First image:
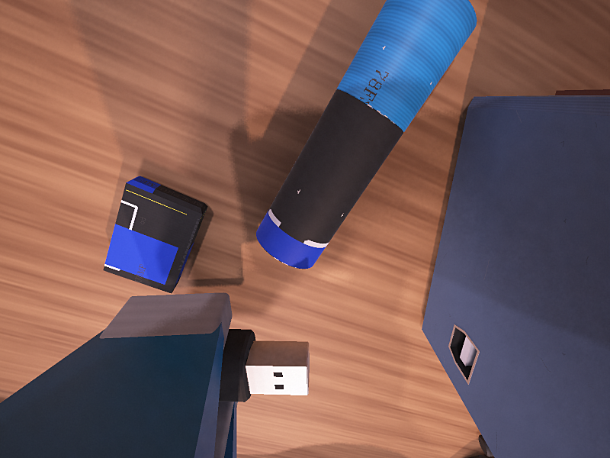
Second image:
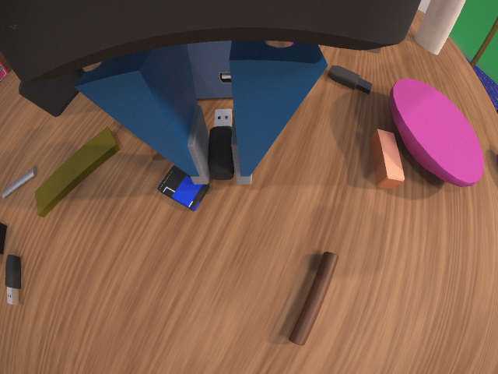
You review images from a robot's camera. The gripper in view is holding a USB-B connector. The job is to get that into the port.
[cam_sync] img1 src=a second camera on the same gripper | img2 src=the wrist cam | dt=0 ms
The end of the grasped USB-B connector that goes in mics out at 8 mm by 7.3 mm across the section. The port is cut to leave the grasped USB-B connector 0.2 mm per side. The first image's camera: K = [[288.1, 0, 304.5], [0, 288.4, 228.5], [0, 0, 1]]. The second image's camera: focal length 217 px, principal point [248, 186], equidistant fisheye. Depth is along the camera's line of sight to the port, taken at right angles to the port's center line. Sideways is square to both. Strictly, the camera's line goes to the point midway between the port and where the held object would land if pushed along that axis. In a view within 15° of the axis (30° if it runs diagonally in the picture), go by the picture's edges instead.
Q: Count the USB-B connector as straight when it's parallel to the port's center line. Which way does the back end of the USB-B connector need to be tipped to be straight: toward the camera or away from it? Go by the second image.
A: The back end needs to be tipped toward the camera.
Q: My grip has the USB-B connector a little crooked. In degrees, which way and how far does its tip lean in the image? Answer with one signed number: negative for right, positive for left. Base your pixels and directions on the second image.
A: 2°
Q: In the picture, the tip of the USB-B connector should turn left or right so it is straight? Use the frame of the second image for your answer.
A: right
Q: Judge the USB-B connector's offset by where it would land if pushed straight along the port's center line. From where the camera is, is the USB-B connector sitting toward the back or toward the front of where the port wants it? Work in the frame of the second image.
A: front
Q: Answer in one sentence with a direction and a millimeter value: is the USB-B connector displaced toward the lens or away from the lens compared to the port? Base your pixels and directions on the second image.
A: It is displaced 1 mm toward the lens.
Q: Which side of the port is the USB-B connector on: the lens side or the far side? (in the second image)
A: the lens side
